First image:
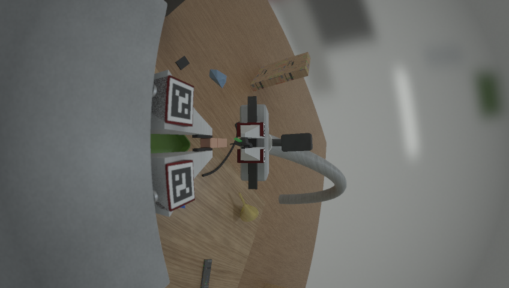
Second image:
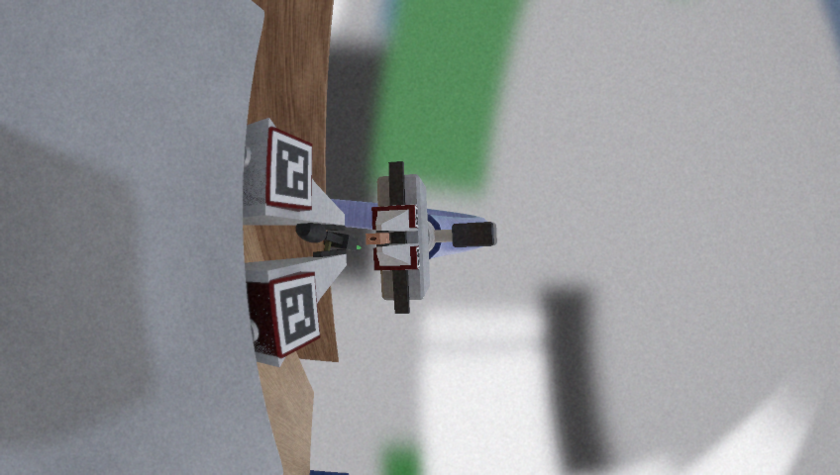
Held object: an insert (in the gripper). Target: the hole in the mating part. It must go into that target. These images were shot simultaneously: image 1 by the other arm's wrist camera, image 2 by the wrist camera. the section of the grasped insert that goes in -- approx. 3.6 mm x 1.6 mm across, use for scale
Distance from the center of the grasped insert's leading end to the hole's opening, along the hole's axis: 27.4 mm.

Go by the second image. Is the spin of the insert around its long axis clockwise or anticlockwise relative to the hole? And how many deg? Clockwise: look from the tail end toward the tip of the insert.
Unclear from this view: somewhere between 26 degrees clockwise and 11 degrees anticlockwise. I'd look again from closer, or from another side.

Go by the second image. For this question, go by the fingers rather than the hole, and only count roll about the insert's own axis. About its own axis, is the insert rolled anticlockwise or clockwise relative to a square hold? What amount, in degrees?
Unclear from this view: probably between 30 degrees clockwise and 7 degrees anticlockwise. I'd look again from closer, or from another side.

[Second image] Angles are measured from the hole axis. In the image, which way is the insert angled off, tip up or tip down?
Tip down

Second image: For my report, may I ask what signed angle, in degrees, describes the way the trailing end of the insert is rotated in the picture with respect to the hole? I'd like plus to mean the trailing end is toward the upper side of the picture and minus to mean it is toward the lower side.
+9°

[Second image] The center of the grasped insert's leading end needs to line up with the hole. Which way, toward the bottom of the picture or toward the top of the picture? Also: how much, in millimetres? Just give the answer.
4 mm up

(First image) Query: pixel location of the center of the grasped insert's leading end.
(235, 138)

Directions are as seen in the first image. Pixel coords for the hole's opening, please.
(221, 142)

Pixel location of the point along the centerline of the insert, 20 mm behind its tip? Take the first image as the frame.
(242, 142)

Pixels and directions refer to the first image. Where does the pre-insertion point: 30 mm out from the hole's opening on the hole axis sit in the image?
(236, 142)

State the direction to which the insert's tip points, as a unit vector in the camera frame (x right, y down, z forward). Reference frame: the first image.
[-0.24, -0.15, -0.96]

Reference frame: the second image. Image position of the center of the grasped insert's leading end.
(357, 247)

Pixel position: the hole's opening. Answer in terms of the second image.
(372, 238)

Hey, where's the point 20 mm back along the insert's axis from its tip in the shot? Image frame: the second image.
(340, 241)

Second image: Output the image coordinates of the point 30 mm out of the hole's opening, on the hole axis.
(355, 239)

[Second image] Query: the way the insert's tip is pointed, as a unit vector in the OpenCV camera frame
[0.15, 0.15, 0.98]

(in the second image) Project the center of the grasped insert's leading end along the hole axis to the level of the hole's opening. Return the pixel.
(373, 245)

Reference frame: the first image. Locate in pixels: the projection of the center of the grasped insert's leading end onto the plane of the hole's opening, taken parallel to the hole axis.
(221, 137)

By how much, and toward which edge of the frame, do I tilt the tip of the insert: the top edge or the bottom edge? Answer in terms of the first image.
9° toward the bottom edge

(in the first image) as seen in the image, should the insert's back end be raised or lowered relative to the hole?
it should be raised.
